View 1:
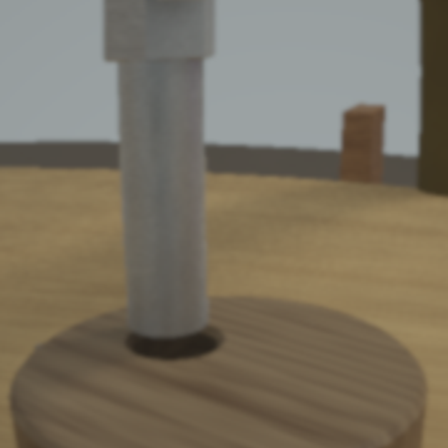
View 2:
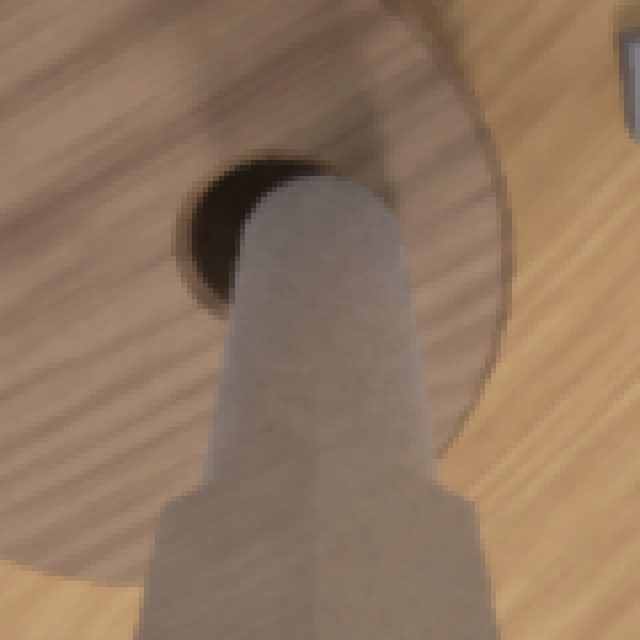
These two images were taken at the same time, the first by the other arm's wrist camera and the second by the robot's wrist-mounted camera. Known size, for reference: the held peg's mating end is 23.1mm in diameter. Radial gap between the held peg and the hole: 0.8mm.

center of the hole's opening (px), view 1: (175, 339)
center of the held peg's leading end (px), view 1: (168, 322)
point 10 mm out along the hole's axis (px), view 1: (173, 306)
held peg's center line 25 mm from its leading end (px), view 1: (164, 239)
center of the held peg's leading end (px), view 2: (322, 253)
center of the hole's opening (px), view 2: (273, 244)
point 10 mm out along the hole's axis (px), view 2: (270, 271)
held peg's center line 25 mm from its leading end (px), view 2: (321, 329)
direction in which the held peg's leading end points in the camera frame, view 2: [0.00, -0.37, 0.93]
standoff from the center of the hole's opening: 2.8 mm
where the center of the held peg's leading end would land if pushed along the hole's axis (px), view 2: (322, 246)
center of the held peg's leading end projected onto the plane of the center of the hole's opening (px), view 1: (168, 330)
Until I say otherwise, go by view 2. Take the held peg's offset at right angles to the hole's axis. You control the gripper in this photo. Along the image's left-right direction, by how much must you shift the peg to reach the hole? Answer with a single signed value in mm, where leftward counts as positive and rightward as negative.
+7.0 mm
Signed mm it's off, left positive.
-7.0 mm
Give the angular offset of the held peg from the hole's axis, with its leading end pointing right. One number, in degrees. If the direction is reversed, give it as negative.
0.0
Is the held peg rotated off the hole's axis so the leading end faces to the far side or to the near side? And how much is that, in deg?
0.0°
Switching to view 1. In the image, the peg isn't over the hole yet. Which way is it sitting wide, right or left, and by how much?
Left, 1.7 mm
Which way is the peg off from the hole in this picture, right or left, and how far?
Left, 1.7 mm
